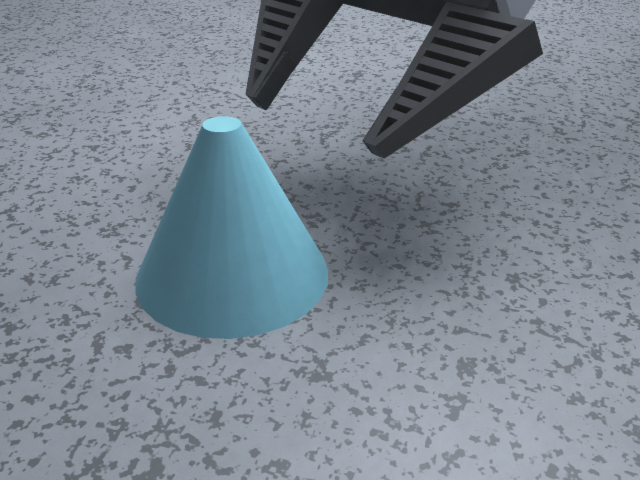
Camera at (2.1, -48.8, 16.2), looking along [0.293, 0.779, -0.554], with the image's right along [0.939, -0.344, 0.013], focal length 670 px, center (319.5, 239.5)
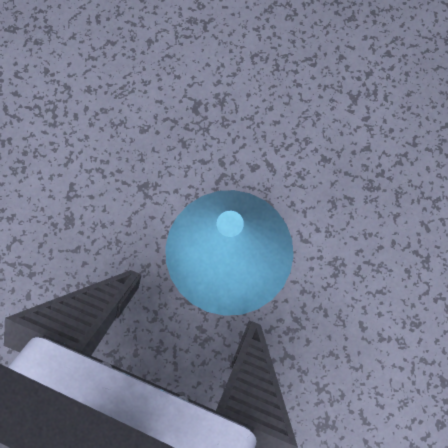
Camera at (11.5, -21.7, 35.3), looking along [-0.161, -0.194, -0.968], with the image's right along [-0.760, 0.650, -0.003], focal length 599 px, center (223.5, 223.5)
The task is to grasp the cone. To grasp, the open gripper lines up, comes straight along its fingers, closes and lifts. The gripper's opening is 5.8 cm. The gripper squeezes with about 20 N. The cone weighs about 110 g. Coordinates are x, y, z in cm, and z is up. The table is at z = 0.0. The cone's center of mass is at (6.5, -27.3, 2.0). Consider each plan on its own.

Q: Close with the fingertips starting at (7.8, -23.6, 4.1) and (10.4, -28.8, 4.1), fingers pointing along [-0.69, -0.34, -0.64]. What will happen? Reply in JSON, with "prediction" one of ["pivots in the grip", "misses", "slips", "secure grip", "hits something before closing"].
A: {"prediction": "misses"}

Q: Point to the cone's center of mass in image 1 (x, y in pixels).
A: (230, 233)

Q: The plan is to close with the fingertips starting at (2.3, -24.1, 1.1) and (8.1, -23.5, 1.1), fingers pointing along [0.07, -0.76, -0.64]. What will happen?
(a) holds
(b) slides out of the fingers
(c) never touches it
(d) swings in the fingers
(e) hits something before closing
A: c
